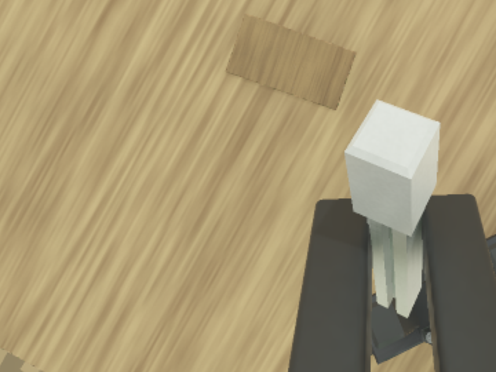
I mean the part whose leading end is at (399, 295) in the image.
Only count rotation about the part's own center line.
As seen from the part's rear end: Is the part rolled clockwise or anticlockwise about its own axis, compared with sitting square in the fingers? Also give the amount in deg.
clockwise, 28 degrees
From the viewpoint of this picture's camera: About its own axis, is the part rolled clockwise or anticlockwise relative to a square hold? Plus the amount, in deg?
clockwise, 28 degrees
